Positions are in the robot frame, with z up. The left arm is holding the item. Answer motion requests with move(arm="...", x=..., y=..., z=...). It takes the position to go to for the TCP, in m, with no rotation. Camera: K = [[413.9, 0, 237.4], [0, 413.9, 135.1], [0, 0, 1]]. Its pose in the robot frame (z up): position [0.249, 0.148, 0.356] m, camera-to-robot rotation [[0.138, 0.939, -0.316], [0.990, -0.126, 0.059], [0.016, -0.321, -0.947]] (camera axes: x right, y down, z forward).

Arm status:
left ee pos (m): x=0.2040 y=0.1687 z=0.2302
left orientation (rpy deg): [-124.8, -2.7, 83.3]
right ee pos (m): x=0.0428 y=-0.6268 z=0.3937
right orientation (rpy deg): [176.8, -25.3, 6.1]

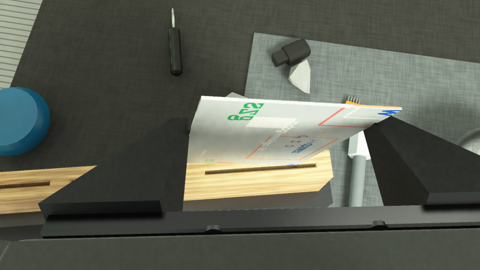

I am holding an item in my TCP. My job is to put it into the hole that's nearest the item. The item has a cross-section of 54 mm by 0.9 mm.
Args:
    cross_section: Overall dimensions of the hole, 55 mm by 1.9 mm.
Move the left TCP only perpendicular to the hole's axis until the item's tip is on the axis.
move(arm="left", x=0.2038, y=0.1796, z=0.2302)
